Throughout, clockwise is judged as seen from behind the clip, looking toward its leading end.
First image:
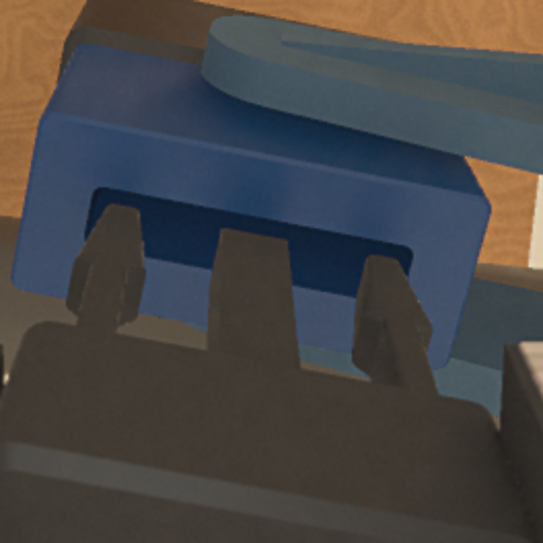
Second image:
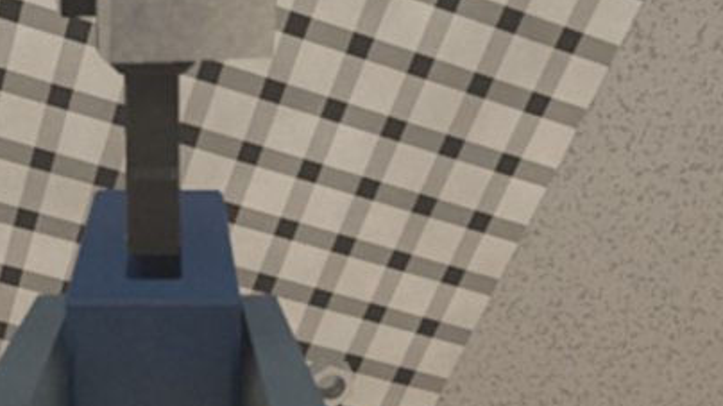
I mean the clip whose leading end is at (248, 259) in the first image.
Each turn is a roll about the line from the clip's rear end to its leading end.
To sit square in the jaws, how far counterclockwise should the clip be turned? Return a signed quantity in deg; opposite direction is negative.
12
